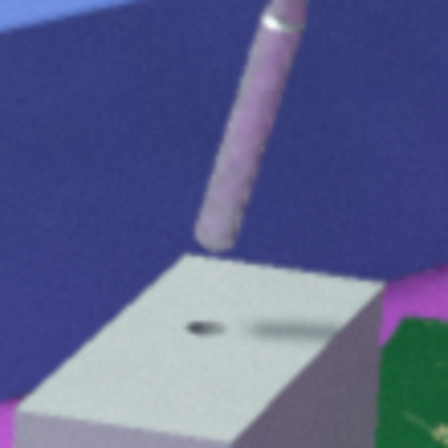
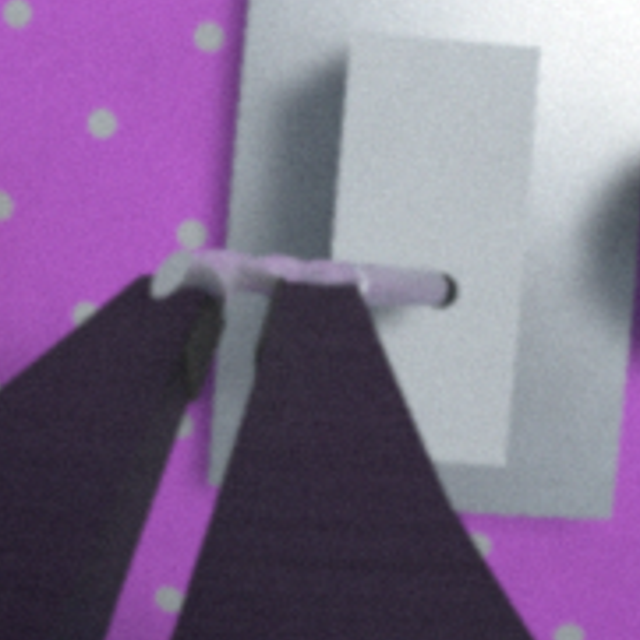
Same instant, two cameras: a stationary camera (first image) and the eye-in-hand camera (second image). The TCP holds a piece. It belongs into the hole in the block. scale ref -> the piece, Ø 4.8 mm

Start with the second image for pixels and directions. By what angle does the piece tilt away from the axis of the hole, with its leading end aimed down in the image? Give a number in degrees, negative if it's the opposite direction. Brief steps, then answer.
Leading end at (429,287)
50 mm back along its center line: (273,280)
If it were straight, that would be at (416,380)
The difference has a component of 90.3 px up in the image
At about 10.46 px/mm, that's 90.3 / 10.46 = 8.6 mm
Its back end leans asin(8.6 / 50) = 10° that way, so its leading end points down in the image
Final answer: 10

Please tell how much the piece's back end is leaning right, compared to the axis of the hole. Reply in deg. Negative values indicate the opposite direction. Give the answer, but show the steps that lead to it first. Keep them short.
Leading end at (429,287)
50 mm back along its center line: (273,280)
If it were straight, that would be at (416,380)
The difference has a component of 145.1 px left
At about 11.14 px/mm, that's 145.1 / 11.14 = 13.0 mm
Its back end leans asin(13.0 / 50) = 15° that way, so its leading end points right
Final answer: -15

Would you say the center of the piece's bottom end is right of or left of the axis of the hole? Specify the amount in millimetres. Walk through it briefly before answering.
Leading end at (429,287), hole at (439,291)
Gap along the axis ≈ 11.9 mm
Pushed straight in, it lands at (432,272)
Its miss has a component of 7.0 px left
Scale that way ≈ 7.5 px/mm
Offset = 7.0 / 7.5 = 0.9 mm
Final answer: 0.9 mm left

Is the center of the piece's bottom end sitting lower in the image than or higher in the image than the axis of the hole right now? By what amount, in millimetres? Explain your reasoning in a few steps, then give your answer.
Leading end at (429,287), hole at (439,291)
Gap along the axis ≈ 11.9 mm
Pushed straight in, it lands at (432,272)
Its miss has a component of 18.7 px up in the image
Scale that way ≈ 7.1 px/mm
Offset = 18.7 / 7.1 = 2.6 mm
Final answer: 2.6 mm higher
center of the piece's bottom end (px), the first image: (213,241)
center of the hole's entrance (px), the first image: (206,328)
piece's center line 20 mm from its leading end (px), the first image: (257,101)
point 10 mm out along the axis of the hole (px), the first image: (210,249)
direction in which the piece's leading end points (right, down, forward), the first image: [-0.33, 0.83, 0.44]
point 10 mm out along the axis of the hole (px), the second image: (437,304)
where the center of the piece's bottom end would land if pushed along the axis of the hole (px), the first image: (208,336)

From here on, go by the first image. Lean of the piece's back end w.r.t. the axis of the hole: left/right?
right

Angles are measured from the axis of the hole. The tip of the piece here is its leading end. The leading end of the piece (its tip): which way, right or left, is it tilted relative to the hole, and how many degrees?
Left, 12°
